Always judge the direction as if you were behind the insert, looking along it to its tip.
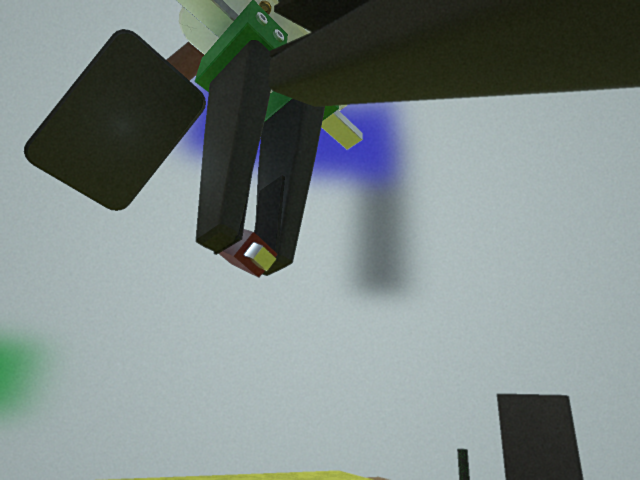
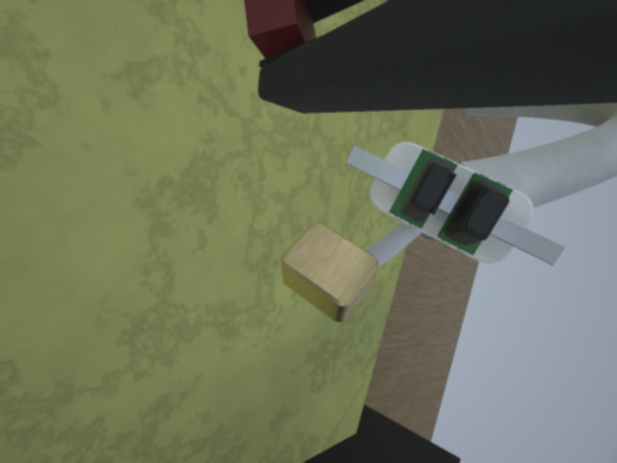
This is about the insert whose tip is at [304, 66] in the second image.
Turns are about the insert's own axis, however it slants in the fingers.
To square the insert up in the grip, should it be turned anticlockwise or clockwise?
clockwise

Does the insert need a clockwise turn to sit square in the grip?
yes
